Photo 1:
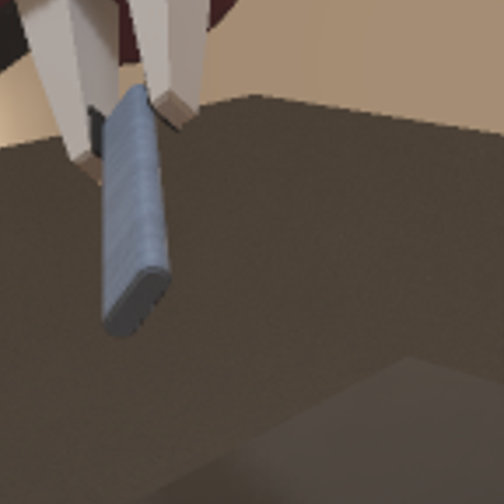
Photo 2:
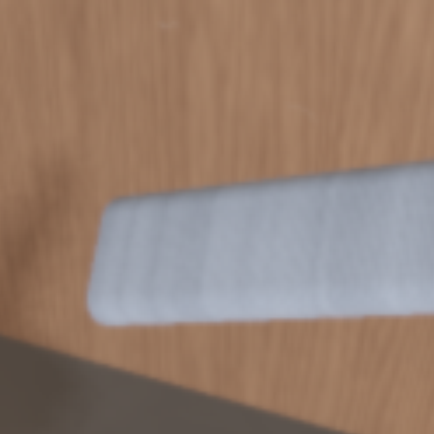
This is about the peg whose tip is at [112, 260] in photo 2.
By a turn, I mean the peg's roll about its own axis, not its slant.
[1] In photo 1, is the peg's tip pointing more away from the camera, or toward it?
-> Toward
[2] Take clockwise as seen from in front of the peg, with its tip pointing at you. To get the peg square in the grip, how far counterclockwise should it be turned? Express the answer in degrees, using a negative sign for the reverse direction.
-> -16.1
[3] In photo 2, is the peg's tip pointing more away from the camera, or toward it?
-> Away
